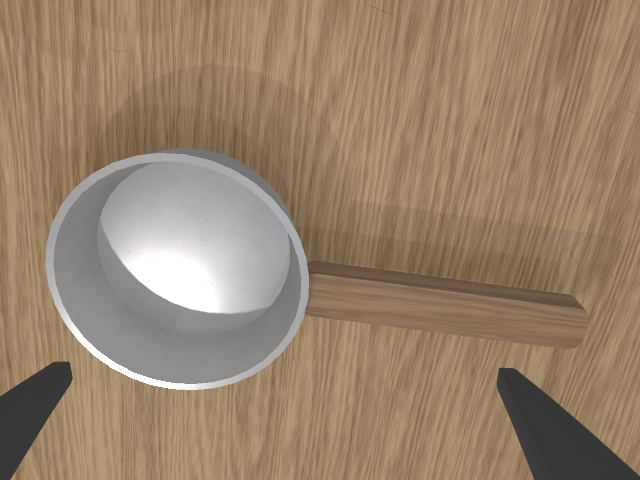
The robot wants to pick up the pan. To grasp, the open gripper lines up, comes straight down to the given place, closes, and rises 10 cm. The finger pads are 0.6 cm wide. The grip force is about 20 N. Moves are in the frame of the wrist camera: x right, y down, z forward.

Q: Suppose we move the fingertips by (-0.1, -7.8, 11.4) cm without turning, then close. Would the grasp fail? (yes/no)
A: yes
